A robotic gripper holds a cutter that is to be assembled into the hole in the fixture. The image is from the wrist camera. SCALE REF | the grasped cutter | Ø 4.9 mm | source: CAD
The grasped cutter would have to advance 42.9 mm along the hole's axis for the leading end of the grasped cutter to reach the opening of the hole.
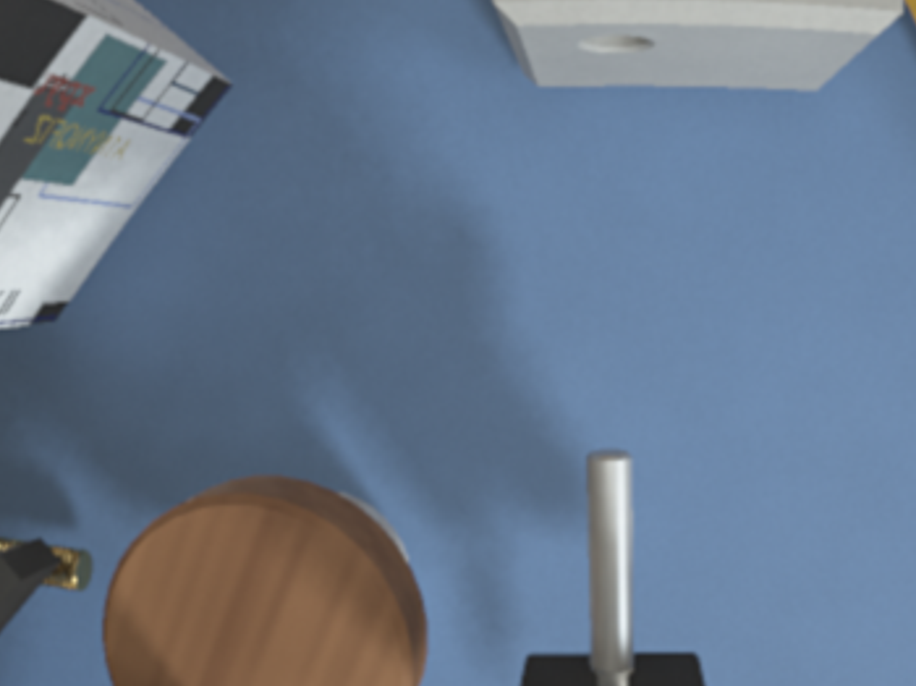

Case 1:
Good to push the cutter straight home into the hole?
No. Shift the cutter 1.0 mm right and 3.6 mm closer to the camera. Then slide it straight in.

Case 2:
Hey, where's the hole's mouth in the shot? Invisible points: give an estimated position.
(616, 44)

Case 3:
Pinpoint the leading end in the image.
(609, 452)

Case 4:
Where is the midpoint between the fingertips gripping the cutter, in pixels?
(612, 679)

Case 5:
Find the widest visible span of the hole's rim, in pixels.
67 px

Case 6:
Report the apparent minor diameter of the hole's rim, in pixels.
15 px

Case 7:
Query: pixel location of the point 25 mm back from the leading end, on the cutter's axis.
(612, 669)

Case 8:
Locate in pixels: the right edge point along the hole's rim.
(650, 44)

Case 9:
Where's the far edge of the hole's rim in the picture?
(616, 51)

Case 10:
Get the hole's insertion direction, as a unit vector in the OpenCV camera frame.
[-0.01, -0.97, -0.26]

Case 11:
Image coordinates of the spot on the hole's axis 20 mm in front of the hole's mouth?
(617, 235)

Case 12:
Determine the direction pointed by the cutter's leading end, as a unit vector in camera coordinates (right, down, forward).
[-0.01, -0.96, -0.28]

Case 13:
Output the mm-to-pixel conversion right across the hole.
9.9

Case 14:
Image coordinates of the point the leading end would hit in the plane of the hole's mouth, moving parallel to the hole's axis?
(606, 52)

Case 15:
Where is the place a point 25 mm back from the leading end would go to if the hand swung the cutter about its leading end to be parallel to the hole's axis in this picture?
(610, 671)
